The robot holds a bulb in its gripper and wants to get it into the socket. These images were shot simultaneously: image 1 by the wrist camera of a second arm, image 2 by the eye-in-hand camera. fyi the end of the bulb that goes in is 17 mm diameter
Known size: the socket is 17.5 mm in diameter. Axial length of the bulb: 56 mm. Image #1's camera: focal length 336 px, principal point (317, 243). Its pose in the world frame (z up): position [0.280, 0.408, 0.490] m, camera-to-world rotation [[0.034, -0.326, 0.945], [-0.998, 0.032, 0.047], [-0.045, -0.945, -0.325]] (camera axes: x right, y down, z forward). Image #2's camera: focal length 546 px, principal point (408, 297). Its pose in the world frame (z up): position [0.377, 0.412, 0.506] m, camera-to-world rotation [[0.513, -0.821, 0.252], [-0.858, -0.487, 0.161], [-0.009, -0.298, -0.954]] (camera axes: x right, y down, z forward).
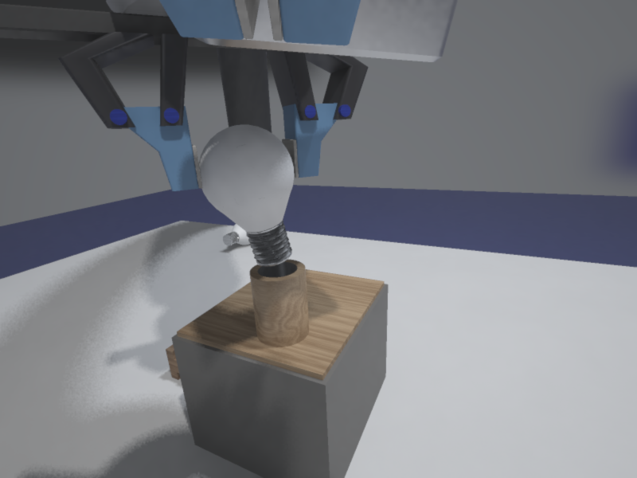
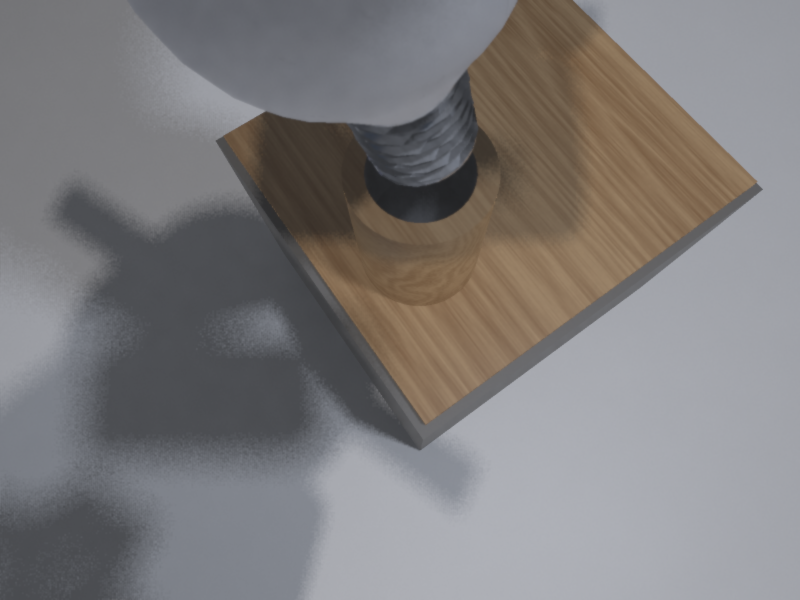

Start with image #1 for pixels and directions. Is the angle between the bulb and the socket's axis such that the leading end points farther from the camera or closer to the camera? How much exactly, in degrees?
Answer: farther, 6.9 deg
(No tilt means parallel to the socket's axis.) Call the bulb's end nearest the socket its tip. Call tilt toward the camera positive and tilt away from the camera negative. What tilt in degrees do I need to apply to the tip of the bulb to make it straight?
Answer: +6.9°
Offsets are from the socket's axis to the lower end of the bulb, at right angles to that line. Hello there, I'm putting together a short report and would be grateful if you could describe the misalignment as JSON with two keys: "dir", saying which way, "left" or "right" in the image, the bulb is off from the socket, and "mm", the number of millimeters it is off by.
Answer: {"dir": "left", "mm": 0.9}
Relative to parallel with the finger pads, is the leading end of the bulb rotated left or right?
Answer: right
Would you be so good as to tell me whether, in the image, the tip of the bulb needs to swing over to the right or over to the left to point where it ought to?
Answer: It needs to swing 11.1° over to the left.
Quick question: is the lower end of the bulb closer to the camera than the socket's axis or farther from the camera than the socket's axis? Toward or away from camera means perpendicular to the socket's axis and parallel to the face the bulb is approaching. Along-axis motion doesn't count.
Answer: farther
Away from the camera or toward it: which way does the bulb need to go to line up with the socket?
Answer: toward
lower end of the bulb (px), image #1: (274, 257)
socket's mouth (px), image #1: (277, 269)
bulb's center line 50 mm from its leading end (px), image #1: (237, 144)
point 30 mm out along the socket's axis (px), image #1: (271, 202)
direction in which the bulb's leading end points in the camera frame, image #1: [0.22, 0.87, 0.45]
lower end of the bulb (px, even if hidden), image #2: (422, 136)
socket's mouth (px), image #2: (420, 171)
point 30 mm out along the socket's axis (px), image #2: (424, 17)
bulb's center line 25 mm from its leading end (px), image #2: (371, 9)
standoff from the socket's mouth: 4.8 mm
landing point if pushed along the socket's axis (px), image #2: (421, 154)
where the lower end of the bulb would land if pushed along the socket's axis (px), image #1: (275, 267)
